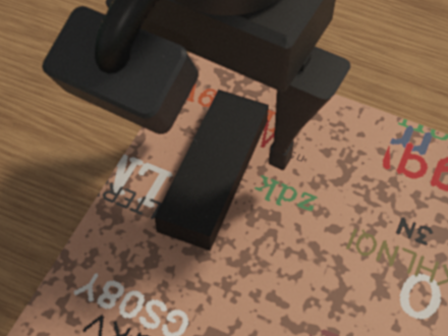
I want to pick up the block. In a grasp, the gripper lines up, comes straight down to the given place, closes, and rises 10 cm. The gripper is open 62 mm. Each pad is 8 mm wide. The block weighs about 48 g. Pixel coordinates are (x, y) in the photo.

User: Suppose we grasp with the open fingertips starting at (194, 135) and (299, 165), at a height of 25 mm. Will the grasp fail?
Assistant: Yes
